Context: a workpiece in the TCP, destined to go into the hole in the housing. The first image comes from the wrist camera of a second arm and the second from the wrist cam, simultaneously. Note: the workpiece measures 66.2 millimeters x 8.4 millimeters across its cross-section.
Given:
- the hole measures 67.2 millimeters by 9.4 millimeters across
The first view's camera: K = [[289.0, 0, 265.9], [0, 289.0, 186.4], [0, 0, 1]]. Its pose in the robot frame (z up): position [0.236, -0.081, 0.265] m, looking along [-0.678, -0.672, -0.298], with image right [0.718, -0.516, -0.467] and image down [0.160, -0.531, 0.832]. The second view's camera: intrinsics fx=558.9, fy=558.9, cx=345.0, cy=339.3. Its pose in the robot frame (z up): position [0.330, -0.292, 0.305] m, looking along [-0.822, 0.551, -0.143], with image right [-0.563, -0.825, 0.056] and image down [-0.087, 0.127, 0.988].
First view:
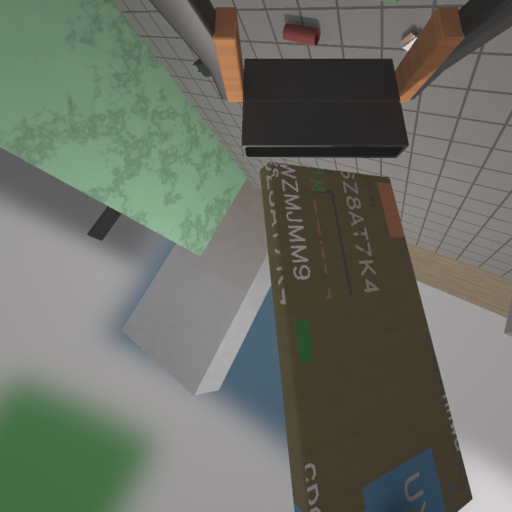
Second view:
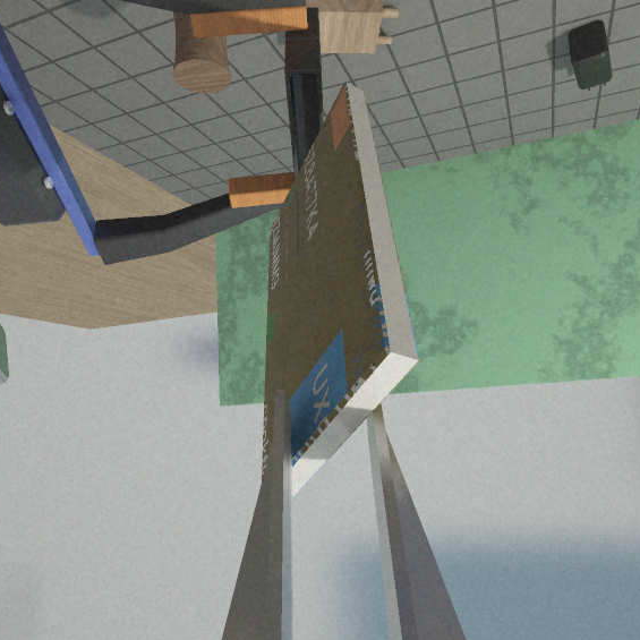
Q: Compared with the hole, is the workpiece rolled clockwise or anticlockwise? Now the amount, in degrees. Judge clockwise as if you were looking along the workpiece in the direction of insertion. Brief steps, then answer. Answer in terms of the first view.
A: Across its tip, its midline runs from (264,165) to (382,179)
Matched to the hole, that would run from (255,180) to (405,166)
So it's rolled about 28° clockwise
Answer: Clockwise, 28 degrees
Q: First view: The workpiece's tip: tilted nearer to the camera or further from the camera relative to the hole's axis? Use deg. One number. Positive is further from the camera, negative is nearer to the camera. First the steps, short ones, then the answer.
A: If it were straight, the workpiece would be seen about 68° from end-on
It's seen about 70° from end-on
Its rear end leans 70 - 68 = 2° further from the camera, so its tip points nearer to the camera
Answer: -2
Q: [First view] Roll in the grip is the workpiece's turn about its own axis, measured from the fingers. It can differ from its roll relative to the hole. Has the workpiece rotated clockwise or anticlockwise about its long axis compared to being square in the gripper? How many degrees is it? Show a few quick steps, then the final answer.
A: Across its tip, its midline runs from (264,165) to (382,179)
Square in the fingers, that would run from (255,180) to (405,166)
So it's rolled about 28° clockwise
Answer: Clockwise, 28 degrees
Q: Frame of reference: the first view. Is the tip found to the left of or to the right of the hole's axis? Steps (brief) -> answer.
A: Tip at (330,173), hole at (322,152)
Gap along the axis ≈ 9.3 mm
Pushed straight in, it lands at (329,153)
Its miss has a component of 6.3 px to the right
Scale that way ≈ 2.33 px/mm
Offset = 6.3 / 2.33 = 2.7 mm
Answer: Right
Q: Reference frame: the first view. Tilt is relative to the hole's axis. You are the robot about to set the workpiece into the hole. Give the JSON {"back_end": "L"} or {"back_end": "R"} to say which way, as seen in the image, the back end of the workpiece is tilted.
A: {"back_end": "R"}
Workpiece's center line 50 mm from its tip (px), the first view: (354,296)
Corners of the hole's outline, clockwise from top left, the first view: (245,147), (404,147), (395,156), (246,156)
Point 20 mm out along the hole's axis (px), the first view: (326,195)
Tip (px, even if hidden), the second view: (313,167)
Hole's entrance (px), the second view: (308,159)
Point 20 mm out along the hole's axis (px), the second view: (309,192)
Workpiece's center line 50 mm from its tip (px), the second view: (317,252)
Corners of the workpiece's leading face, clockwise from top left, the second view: (345,83), (362,92), (286,234), (271,229)
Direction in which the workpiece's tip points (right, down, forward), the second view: [-0.07, -0.74, 0.67]
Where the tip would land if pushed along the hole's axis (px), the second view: (312,151)
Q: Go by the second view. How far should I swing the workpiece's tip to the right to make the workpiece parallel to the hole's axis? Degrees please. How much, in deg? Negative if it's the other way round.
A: 1
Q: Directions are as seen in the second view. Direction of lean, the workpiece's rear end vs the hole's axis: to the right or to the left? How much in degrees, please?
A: Right, 1 degree
